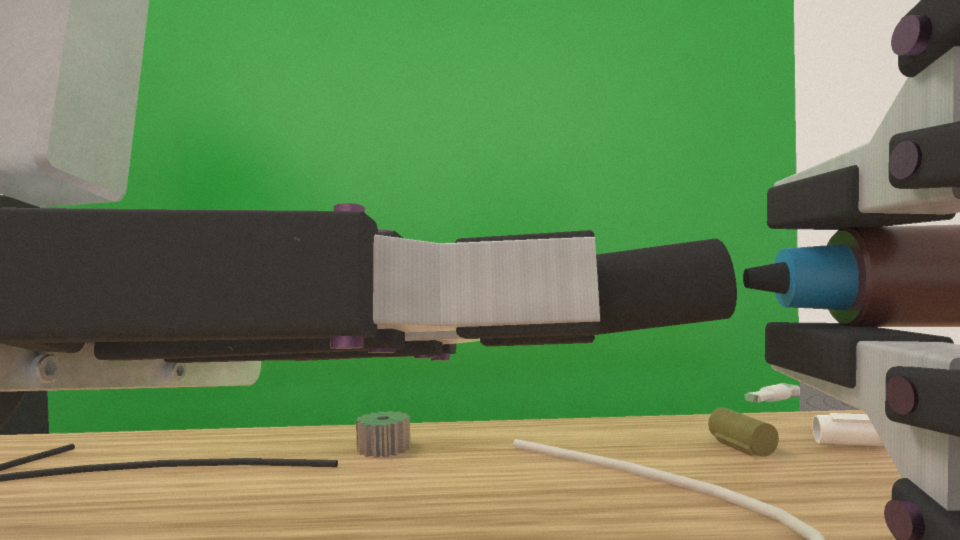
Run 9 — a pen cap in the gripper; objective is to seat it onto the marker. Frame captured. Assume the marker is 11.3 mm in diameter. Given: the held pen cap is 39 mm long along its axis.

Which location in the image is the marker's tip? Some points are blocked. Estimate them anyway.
(746, 278)
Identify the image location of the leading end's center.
(722, 278)
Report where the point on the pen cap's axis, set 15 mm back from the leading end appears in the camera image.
(636, 289)
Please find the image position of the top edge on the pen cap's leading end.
(716, 238)
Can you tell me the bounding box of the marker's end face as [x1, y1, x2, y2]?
[742, 268, 749, 288]
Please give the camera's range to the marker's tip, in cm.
11.1 cm
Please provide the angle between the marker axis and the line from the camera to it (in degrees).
73
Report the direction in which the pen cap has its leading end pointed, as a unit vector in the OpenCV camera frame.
[0.99, -0.13, -0.09]
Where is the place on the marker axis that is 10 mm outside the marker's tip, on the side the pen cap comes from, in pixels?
(686, 279)
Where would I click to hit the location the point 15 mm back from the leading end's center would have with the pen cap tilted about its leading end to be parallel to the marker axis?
(634, 279)
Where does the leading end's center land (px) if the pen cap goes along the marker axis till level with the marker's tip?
(745, 278)
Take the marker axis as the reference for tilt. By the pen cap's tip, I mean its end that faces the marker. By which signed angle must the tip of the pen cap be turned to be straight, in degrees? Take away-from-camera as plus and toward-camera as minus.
-3°
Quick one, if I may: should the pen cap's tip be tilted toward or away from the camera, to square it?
Toward
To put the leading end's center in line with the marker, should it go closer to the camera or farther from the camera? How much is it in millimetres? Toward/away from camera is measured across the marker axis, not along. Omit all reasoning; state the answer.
0 mm
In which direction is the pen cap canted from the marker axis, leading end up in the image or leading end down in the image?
up
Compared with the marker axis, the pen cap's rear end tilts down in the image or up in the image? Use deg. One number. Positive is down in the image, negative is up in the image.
7
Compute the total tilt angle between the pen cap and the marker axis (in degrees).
7
